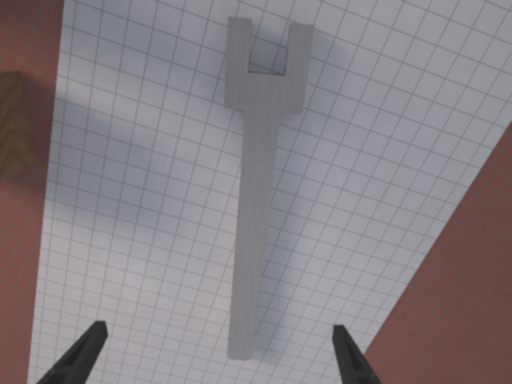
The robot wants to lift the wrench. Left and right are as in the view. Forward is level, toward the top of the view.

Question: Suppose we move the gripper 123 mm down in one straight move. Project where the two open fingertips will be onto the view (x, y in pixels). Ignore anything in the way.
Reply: (184, 179) and (294, 181)

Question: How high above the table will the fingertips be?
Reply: 24 mm

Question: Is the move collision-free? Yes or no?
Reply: Yes
